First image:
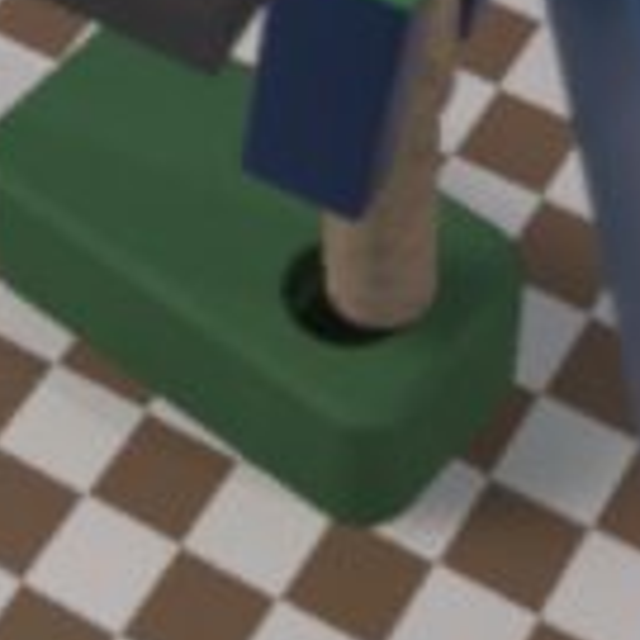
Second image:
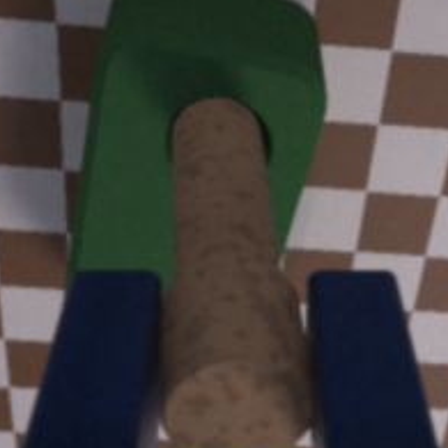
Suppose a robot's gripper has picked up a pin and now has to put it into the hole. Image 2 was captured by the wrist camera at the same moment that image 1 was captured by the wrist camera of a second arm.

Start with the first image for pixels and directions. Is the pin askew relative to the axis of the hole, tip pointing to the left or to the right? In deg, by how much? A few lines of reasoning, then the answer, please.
Tip at [381, 279]
10 mm back along its center line: [381, 229]
If it were straight, that would be at [383, 224]
The difference has a component of 2.2 px to the left
At about 9.56 px/mm, that's 2.2 / 9.56 = 0.2 mm
Its rear end leans asin(0.2 / 10) = 1° that way, so its tip points to the right
Answer: right, 1°

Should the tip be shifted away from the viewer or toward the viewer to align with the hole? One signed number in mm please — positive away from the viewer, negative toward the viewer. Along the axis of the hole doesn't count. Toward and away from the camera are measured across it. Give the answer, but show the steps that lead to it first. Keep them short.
The first image: tip at [381, 279], hole at [350, 289]
The second image: tip at [216, 138], hole at [218, 146]
Let g be the gap along the axis, d the offset away from the first image's camera, and s the offset to the right in the first image
s ≈ 3.3 mm
In the first image it looks 1.1 mm out along the axis: 0.57 g + 0.82 d - 0.01 s = 1.1
In the second image it looks -0.3 mm across the axis (right is positive): -0.89 d - 0.45 s = -0.3
Solving: g = 3.9 mm, d = -1.3 mm
Answer: 1.3

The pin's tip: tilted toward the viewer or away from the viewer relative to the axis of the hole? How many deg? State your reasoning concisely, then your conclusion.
If it were straight, the pin would be seen about 35° from end-on
It's seen about 32° from end-on
Its rear end leans 35 - 32 = 3° toward the viewer, so its tip points away from the viewer
Answer: away, 3°
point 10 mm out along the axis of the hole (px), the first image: [352, 235]
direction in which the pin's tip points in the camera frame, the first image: [0.05, 0.63, 0.77]
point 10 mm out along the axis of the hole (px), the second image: [216, 185]
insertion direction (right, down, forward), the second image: [-0.03, -0.65, 0.76]
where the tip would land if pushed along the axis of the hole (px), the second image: [217, 123]
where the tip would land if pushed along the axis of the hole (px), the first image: [380, 300]

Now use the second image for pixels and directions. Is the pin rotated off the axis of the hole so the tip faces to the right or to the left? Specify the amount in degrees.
left, 3°

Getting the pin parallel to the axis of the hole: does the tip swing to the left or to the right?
right
